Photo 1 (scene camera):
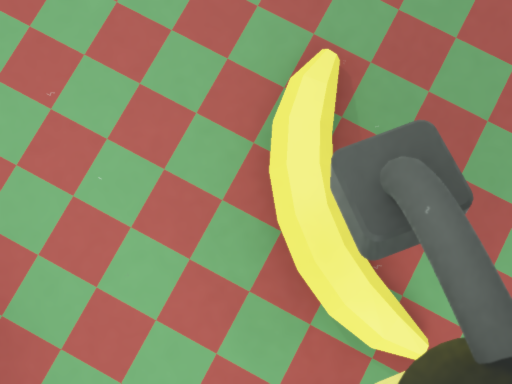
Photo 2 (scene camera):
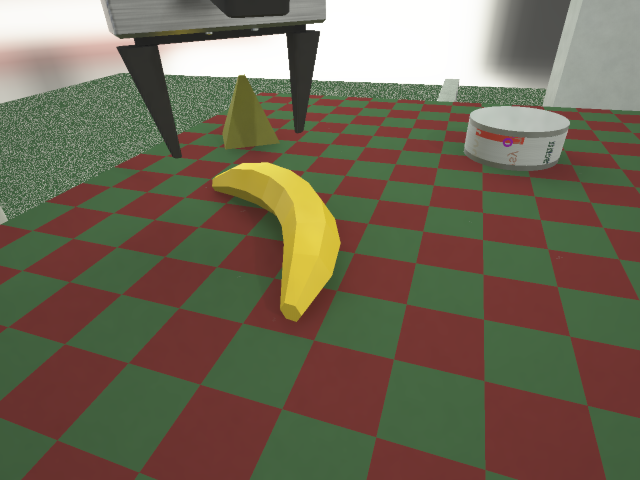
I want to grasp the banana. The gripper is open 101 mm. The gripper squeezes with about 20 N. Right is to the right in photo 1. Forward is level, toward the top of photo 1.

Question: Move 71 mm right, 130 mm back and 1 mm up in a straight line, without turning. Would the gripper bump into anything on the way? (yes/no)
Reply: yes
